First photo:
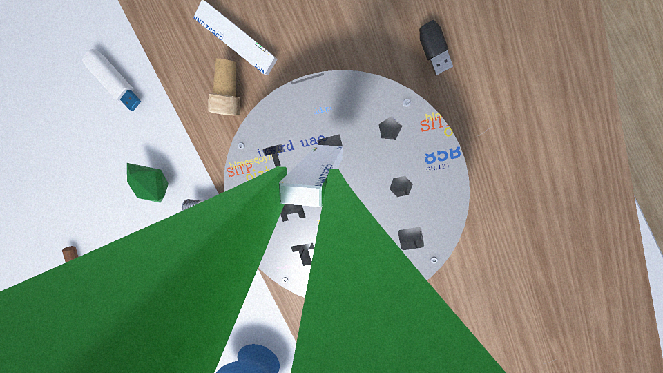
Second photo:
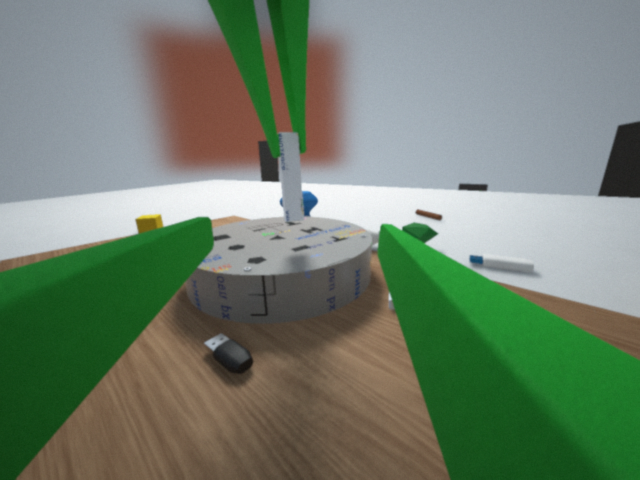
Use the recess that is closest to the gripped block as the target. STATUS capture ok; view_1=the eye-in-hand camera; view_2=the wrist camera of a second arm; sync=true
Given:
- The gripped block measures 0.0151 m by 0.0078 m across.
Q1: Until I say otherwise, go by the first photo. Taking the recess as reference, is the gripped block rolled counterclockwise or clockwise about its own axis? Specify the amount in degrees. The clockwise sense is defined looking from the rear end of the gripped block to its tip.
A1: Clockwise, 16 deg
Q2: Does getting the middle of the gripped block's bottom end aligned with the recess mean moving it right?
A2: No
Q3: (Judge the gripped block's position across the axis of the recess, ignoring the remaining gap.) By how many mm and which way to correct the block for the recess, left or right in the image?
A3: 4 mm left
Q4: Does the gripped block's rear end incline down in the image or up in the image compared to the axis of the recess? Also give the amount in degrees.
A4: Down, 5 deg
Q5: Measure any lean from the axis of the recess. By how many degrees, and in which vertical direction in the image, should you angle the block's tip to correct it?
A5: 5° down
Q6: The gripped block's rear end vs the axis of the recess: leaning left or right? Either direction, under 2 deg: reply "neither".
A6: neither
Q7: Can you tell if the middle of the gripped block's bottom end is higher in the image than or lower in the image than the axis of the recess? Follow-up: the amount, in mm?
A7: Lower, 3 mm
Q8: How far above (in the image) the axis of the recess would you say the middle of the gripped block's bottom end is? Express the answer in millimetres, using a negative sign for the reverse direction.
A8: -3
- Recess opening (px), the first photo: (329, 143)
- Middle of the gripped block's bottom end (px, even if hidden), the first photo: (329, 151)
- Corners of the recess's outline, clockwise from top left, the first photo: (317, 139), (339, 134), (342, 147), (320, 152)
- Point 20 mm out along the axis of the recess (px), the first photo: (324, 146)
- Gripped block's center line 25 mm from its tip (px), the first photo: (322, 162)
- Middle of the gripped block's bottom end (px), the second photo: (294, 220)
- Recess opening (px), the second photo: (300, 248)
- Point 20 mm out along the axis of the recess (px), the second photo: (299, 225)
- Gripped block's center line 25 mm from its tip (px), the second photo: (291, 190)
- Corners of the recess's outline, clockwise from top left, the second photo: (289, 249), (305, 244), (311, 247), (295, 251)
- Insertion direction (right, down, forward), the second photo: [0.02, 0.95, 0.30]
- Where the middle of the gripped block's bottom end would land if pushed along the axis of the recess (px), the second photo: (295, 248)
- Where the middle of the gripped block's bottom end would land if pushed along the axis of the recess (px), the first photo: (335, 147)
